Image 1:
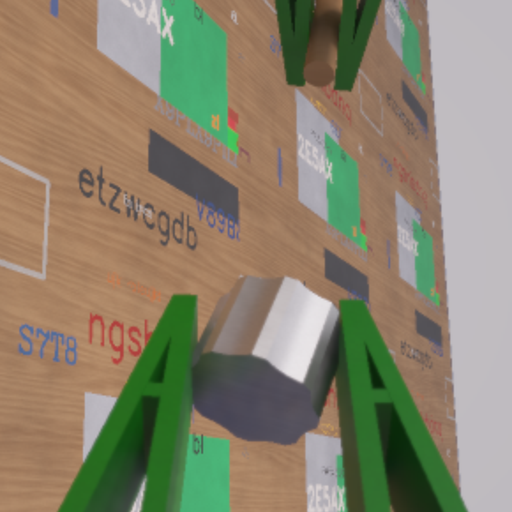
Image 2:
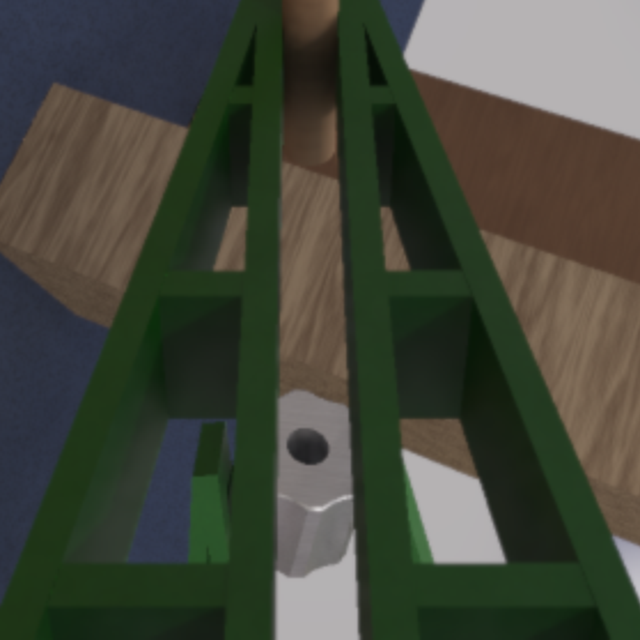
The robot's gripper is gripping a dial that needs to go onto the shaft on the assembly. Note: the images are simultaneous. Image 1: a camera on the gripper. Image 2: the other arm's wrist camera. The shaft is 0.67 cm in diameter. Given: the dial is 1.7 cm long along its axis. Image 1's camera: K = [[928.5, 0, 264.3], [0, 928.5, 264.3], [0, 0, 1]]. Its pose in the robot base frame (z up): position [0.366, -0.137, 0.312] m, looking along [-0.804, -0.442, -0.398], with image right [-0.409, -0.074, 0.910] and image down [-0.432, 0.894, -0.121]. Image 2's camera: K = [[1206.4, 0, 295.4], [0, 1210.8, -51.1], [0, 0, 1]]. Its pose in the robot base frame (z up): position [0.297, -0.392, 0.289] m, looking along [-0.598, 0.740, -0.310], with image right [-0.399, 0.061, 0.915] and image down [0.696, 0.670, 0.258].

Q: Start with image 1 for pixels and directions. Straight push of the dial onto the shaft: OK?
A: No. Tilt the dial's tail end 10.4 deg to the right, pivoting on its leading end. Move the dial 3.4 mm nearer to the camera. Then push it straight on.
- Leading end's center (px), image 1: (282,321)
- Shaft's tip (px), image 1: (318,74)
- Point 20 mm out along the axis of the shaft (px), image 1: (309,134)
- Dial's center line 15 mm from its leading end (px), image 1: (254,389)
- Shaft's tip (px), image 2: (309,148)
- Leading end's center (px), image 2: (307,446)
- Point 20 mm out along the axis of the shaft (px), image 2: (308,259)
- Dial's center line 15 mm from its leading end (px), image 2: (291,506)
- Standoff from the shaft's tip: 65.0 mm
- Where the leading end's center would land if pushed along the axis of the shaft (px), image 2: (310,130)
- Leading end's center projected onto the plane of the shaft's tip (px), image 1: (318,87)
